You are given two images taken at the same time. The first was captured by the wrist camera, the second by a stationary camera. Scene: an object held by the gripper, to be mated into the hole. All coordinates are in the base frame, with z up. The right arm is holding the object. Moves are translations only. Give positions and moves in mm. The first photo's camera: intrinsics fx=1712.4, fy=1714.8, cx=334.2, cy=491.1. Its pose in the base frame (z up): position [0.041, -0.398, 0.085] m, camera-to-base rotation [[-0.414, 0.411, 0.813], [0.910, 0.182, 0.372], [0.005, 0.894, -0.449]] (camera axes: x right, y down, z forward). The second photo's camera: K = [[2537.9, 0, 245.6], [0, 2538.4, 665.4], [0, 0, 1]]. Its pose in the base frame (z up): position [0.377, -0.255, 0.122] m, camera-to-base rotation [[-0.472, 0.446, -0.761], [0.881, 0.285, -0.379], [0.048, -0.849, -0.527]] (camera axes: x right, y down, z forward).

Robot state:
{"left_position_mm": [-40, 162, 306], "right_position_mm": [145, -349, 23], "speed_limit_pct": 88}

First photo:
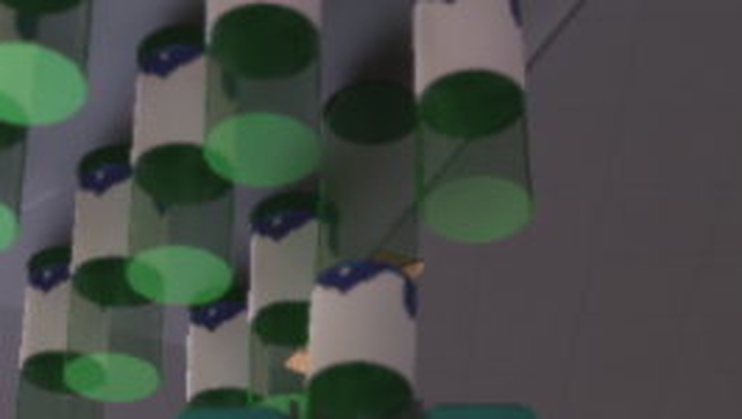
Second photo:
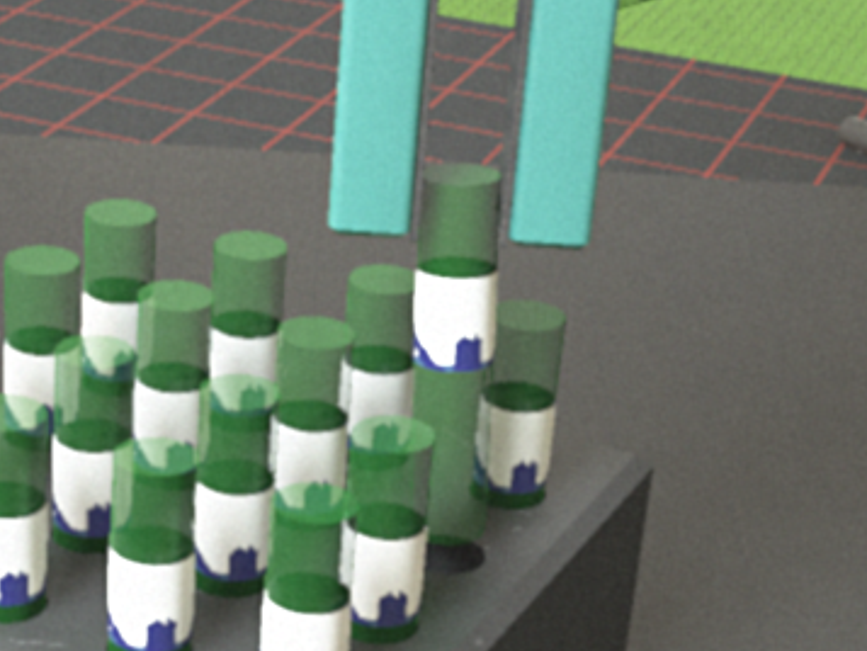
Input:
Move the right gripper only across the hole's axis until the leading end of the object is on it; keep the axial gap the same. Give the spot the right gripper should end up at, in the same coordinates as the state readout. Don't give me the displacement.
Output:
[147, -348, 23]
